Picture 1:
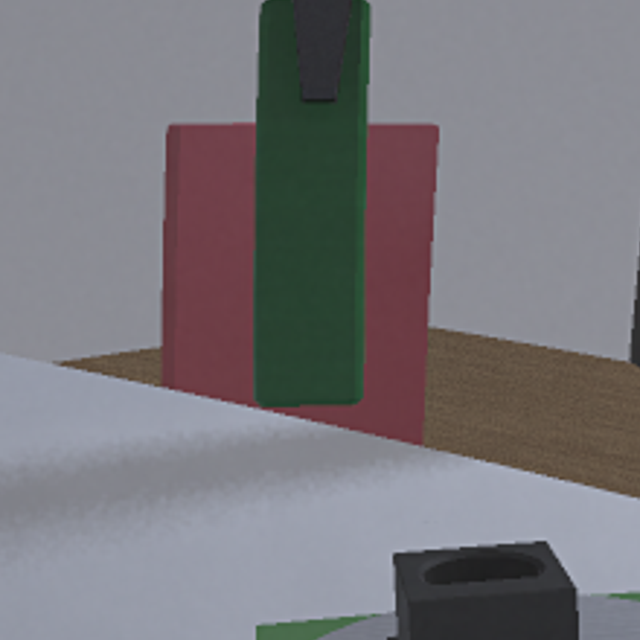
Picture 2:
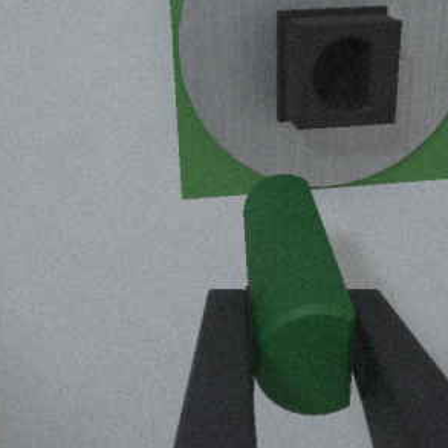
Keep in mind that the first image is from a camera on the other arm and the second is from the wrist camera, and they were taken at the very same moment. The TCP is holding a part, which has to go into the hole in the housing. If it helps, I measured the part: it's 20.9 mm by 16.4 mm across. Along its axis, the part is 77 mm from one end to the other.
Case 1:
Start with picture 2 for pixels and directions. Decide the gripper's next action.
Swing the part's rear end 9° right and 3° down in the image, pivoting on its leading end. Shift the part 25 mm right and 29 mm up in the image. Then push it straight in.
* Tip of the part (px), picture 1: [309, 405]
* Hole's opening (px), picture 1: [481, 569]
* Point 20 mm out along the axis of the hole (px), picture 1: [477, 461]
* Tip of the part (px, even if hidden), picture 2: [282, 210]
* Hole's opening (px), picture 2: [349, 76]
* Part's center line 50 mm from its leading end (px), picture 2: [301, 293]
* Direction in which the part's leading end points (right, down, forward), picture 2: [0.00, -0.35, 0.94]
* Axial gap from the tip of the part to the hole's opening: 27 mm
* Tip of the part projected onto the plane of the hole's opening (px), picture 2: [262, 177]
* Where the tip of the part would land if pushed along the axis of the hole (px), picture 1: [317, 542]
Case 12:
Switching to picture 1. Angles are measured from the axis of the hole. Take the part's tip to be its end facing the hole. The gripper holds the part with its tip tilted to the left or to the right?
The tip is tilted to the left.
